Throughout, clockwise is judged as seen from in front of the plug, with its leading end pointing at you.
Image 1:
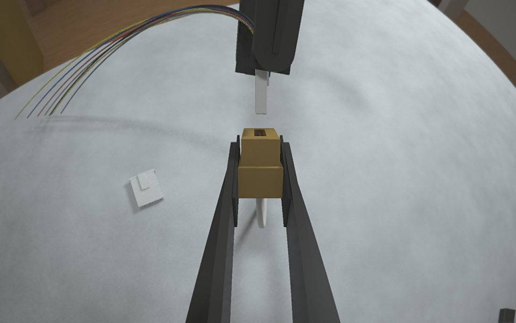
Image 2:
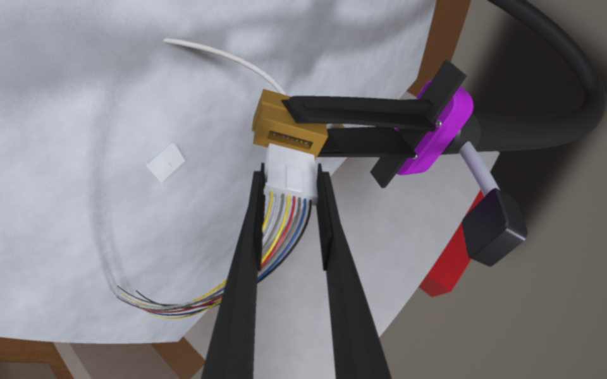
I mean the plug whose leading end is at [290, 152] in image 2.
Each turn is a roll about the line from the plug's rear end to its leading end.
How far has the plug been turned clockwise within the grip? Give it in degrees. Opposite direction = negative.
-18
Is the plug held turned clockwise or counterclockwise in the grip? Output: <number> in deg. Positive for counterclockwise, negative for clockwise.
18
